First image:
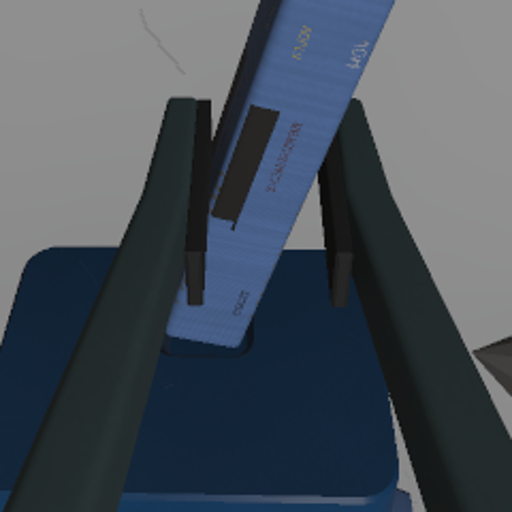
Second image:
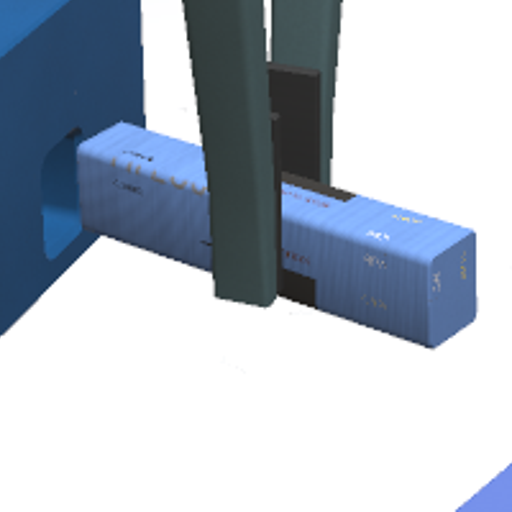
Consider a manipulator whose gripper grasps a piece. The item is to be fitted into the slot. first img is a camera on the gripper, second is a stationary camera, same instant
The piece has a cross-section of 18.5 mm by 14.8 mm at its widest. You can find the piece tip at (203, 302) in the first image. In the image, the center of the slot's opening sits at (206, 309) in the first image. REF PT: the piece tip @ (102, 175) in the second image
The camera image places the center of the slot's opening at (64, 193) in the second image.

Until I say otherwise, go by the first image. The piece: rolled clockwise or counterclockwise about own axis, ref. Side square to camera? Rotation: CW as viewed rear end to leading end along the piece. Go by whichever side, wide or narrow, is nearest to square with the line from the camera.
Counterclockwise
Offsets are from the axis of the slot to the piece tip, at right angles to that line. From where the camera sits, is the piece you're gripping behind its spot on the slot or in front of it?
In front
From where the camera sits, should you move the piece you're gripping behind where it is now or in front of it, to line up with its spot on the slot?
Behind
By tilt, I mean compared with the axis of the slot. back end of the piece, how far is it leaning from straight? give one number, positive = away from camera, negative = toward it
-2°
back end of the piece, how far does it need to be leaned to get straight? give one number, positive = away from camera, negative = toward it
+2°
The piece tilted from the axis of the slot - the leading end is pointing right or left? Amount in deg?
15 degrees left
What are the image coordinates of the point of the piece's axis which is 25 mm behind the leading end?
(238, 214)
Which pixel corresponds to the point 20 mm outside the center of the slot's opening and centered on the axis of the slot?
(204, 240)
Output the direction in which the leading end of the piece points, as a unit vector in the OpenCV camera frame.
[-0.27, 0.77, 0.57]
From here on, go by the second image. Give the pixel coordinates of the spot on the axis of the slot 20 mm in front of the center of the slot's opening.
(158, 209)
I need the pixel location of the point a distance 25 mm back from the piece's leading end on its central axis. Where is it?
(204, 208)
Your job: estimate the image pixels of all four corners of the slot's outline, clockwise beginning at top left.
(43, 163), (80, 129), (84, 221), (48, 257)
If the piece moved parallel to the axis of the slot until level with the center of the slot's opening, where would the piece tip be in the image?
(63, 168)
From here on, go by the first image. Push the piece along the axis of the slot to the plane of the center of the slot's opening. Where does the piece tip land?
(204, 330)
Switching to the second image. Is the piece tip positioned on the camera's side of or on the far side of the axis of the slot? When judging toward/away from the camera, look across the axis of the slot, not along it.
Camera's side
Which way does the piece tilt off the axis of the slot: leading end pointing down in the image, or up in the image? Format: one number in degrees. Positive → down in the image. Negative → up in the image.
-7
